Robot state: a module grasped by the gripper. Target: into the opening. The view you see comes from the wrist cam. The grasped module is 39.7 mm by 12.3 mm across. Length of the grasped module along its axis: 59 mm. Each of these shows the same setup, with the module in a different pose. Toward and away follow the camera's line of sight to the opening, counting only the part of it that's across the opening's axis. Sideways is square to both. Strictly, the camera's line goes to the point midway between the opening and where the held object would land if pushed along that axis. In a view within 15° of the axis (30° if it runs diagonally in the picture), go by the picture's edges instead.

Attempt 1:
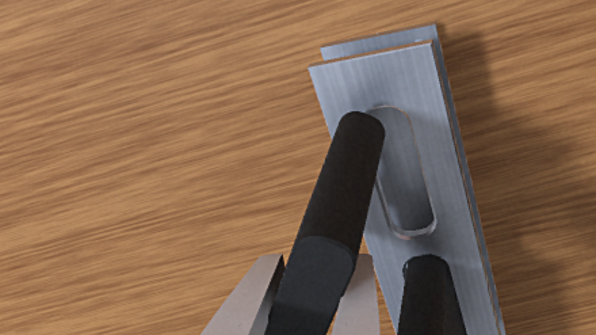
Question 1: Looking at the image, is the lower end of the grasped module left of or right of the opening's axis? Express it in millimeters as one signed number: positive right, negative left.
-14.5
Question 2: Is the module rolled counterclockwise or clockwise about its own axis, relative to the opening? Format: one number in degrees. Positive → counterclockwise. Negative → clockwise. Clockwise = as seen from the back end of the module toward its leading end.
-36.1
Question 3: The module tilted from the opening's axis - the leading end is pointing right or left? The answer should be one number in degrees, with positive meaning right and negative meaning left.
-1.1

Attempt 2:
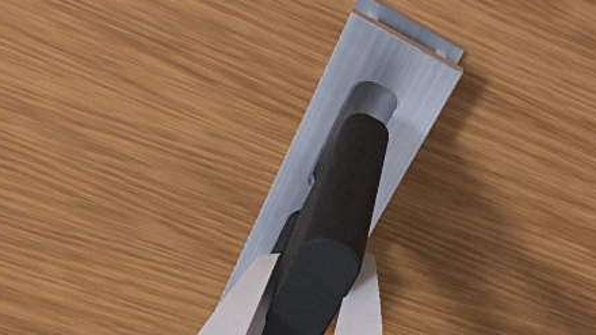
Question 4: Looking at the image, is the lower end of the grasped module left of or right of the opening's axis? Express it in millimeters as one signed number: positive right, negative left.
0.2
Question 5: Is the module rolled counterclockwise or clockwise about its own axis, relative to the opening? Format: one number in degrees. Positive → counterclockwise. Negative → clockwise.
0.0
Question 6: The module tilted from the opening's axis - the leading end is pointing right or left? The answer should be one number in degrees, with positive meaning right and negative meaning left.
-0.2

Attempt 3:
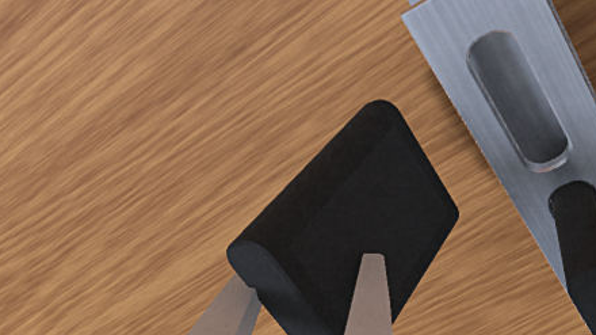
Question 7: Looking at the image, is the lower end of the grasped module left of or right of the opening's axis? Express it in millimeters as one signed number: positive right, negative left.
-28.5
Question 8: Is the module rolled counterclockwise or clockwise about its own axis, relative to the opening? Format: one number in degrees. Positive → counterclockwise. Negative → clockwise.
-0.3
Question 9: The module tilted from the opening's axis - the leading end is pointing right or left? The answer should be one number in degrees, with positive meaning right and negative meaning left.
20.6

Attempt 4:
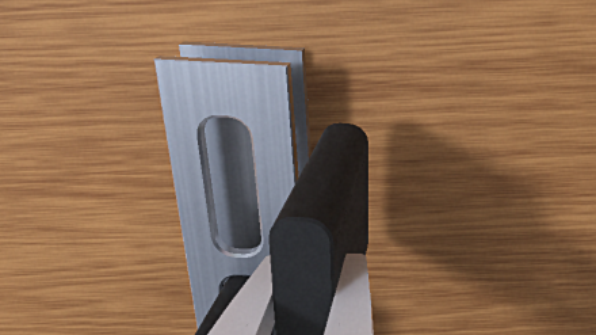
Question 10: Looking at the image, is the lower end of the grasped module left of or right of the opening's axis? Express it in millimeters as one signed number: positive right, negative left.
26.7
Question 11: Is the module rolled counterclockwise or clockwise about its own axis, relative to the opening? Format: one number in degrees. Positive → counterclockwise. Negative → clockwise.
-1.4
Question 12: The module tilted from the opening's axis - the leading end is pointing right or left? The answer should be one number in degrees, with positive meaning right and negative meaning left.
-0.3

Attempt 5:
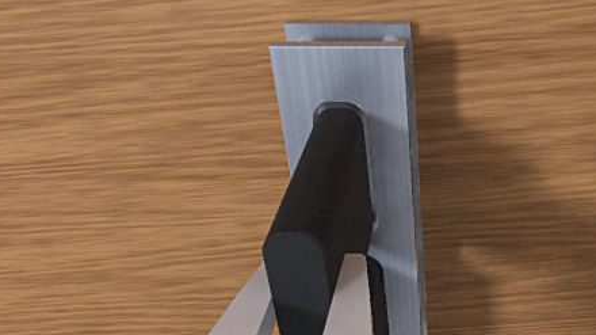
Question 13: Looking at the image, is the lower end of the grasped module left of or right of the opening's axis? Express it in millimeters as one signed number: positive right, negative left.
0.0
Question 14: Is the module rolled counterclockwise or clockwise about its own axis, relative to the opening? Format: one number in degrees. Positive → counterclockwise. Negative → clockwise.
0.0
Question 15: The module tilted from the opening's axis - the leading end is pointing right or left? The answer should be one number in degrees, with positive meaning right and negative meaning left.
0.0

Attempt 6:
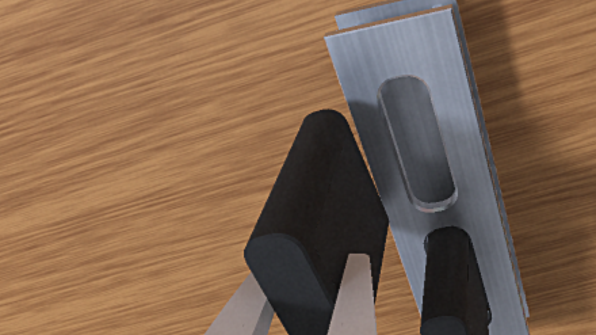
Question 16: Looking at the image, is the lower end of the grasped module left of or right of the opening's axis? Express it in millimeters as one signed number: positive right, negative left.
-17.3
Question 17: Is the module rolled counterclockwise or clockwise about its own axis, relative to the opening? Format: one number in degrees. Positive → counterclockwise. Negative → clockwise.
3.7
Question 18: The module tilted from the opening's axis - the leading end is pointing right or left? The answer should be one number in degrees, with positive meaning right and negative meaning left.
0.0
